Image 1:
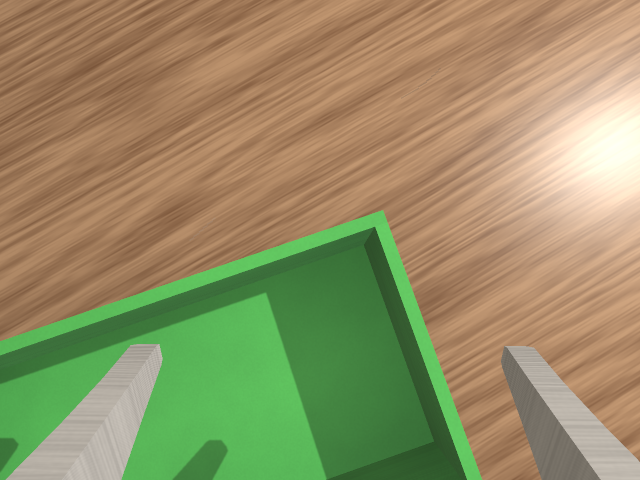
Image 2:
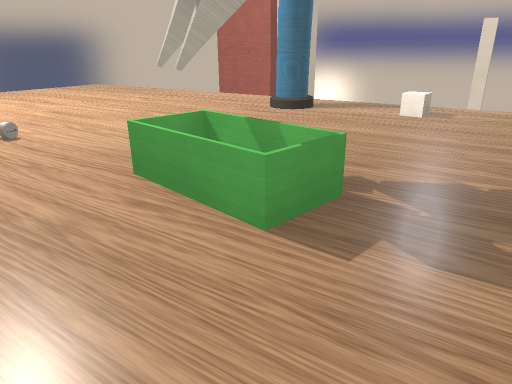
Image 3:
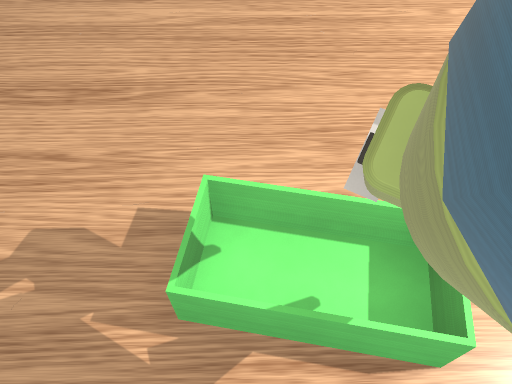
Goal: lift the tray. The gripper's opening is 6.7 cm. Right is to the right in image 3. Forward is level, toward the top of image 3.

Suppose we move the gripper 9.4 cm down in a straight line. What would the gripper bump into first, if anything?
The tray
